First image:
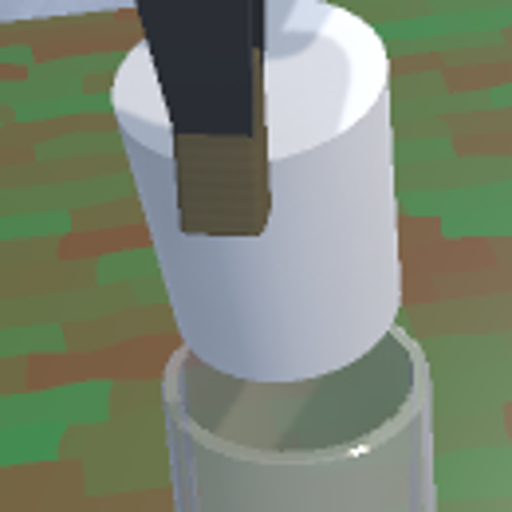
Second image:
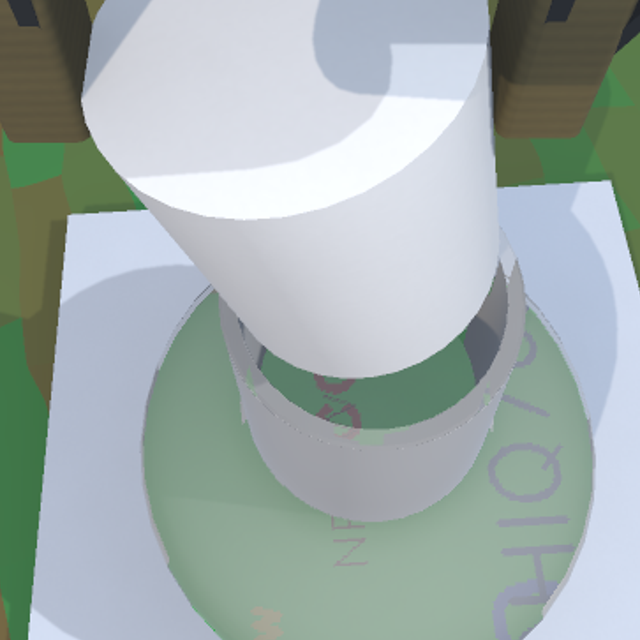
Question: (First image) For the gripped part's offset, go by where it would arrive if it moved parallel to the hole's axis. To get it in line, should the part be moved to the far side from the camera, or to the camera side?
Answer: To the far side from the camera, 1.6 mm.
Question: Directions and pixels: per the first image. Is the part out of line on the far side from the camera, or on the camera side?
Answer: On the camera side, 1.6 mm.
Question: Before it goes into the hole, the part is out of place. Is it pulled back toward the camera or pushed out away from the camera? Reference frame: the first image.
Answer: Pulled back
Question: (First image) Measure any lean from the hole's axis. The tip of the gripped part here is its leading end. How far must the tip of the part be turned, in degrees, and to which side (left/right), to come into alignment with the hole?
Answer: 4 degrees, left
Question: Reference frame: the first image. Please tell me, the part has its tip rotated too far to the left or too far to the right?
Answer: Too far to the right.
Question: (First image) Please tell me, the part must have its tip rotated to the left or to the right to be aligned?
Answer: To the left.
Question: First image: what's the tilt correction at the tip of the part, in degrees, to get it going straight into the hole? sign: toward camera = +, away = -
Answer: +10°
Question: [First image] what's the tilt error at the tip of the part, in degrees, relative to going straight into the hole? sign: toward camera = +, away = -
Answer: -10°
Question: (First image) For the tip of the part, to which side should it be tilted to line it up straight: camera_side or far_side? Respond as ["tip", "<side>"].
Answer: ["tip", "camera_side"]
